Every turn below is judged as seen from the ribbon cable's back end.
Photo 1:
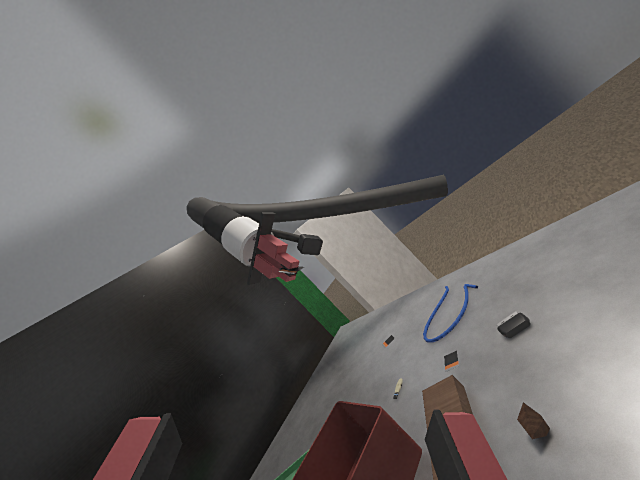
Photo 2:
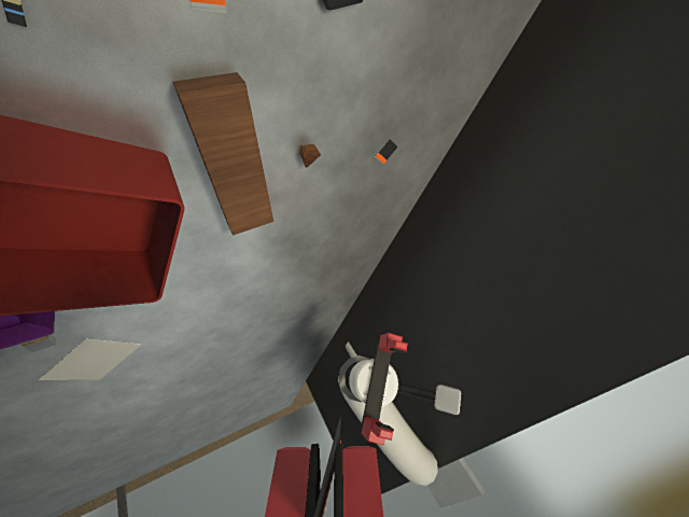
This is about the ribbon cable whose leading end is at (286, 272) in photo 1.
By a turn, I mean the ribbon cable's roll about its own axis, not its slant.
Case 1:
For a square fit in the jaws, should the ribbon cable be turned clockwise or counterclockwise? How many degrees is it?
16.1° counterclockwise
